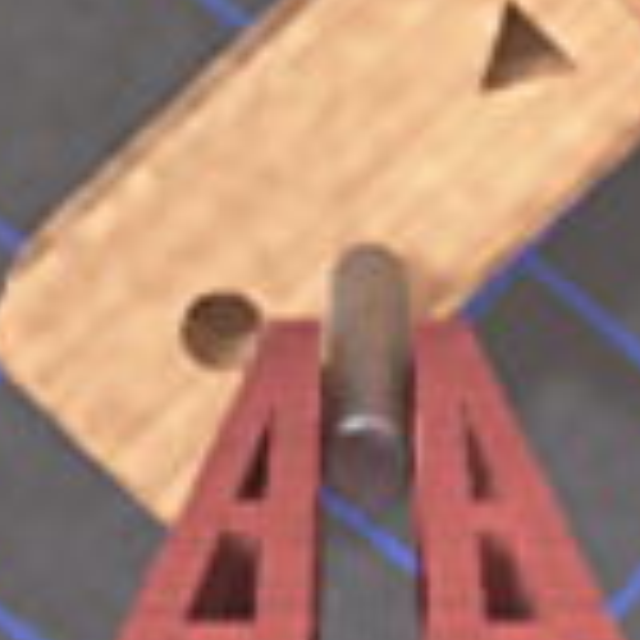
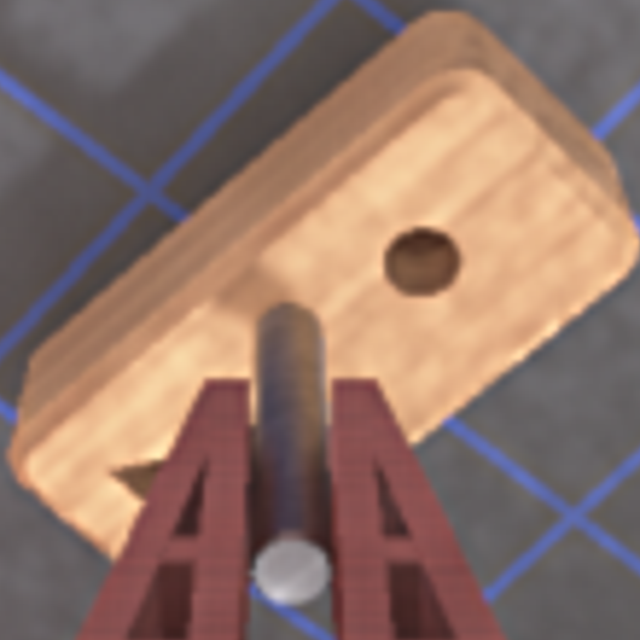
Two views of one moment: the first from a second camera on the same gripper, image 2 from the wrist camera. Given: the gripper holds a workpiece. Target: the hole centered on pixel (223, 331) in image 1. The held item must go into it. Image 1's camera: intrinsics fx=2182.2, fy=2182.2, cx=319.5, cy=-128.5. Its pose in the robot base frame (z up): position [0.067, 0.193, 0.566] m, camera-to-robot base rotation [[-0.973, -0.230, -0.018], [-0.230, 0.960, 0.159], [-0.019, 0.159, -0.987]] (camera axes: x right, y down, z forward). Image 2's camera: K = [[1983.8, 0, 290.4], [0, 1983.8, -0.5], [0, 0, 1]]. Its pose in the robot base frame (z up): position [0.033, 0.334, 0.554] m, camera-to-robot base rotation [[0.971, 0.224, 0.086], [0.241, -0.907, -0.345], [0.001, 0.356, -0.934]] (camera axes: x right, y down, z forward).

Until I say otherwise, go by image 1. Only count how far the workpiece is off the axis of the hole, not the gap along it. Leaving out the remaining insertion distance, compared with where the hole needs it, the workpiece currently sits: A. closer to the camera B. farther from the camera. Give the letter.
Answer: A

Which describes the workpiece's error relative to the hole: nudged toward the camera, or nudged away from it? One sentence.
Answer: It's nudged toward the camera.

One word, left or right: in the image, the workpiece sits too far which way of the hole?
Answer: right

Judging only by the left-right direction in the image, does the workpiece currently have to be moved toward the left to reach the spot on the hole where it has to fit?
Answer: Yes
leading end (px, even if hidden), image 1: (369,277)
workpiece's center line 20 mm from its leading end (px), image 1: (368,380)
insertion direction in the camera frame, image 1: [0.02, -0.16, 0.99]
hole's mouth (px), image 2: (422,262)
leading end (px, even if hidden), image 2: (288,331)
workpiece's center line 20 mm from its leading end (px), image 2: (290,463)
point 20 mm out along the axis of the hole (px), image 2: (438,387)
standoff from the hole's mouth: 2 mm
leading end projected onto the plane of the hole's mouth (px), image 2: (288,316)
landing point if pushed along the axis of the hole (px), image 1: (368,266)
